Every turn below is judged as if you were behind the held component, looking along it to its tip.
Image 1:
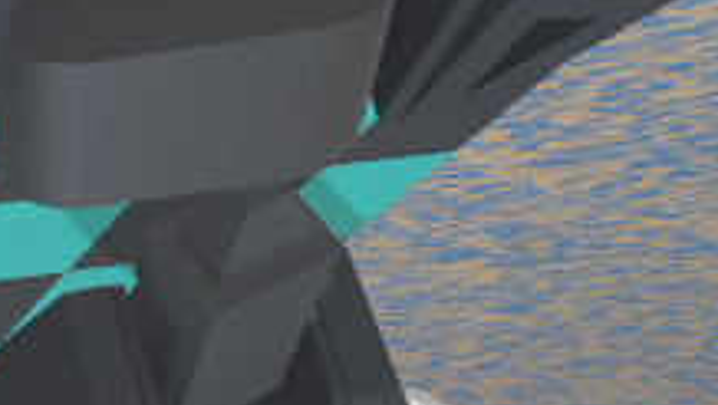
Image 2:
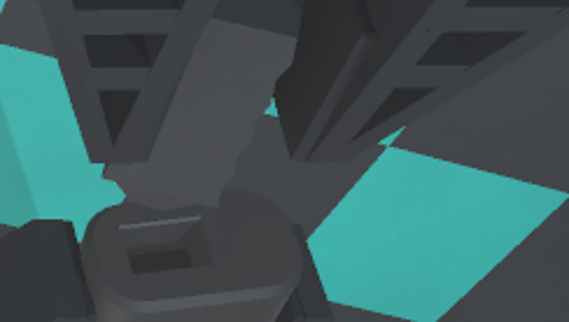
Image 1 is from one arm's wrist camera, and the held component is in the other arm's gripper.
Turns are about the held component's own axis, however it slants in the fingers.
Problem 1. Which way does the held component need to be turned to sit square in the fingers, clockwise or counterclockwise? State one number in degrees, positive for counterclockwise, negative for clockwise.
20
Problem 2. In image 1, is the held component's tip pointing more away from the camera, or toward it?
toward
